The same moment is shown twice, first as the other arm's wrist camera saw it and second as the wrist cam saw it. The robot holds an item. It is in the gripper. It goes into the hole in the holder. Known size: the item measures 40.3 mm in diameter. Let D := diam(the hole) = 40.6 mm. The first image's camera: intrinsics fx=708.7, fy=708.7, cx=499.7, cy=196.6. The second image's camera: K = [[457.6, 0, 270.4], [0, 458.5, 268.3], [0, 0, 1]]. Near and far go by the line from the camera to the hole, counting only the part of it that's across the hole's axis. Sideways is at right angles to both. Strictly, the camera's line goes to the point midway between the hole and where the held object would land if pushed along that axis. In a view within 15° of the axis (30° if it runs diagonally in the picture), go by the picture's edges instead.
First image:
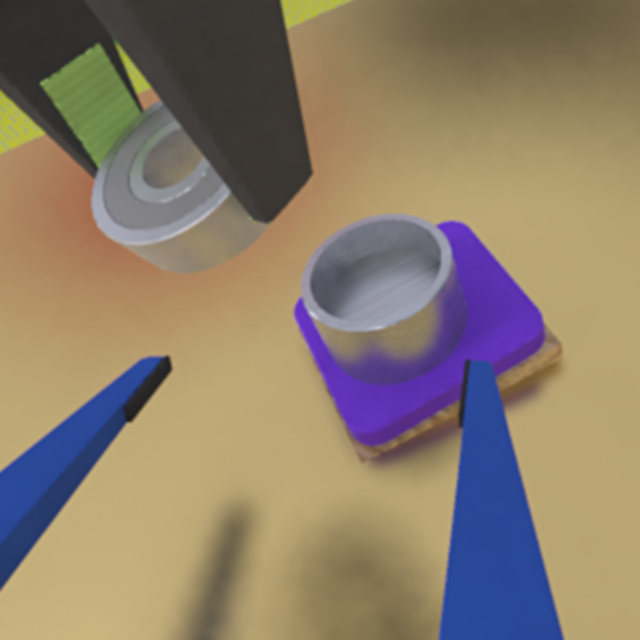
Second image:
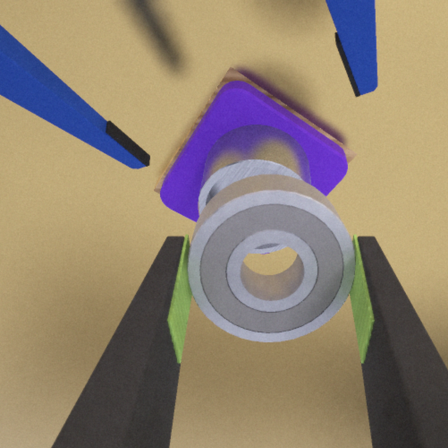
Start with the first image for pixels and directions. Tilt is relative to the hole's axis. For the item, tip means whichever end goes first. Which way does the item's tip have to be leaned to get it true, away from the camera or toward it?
Toward
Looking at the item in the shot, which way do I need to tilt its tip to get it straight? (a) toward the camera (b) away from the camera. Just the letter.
a
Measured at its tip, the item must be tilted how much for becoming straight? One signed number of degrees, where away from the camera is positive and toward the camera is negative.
-8°
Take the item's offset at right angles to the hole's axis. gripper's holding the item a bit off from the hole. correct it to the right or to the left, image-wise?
to the right
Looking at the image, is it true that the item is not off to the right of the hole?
Yes
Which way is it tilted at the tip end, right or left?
right
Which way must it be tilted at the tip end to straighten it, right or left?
left
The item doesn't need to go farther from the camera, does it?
Yes, it does.
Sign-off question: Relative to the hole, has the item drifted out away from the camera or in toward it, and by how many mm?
In toward the camera, 14.5 mm
